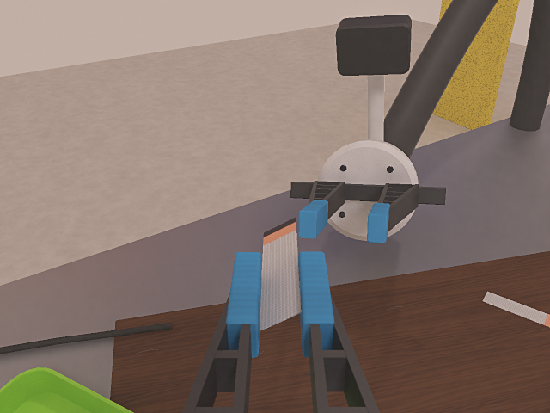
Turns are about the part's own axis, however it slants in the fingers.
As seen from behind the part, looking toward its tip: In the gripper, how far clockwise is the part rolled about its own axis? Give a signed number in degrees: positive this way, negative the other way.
-30
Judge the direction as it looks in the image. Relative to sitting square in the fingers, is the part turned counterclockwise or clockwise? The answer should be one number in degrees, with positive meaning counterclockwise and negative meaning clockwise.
30
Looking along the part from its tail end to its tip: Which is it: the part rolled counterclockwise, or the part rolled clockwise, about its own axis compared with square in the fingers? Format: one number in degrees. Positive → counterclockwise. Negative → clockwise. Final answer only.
30
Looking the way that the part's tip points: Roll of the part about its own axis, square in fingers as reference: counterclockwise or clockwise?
counterclockwise
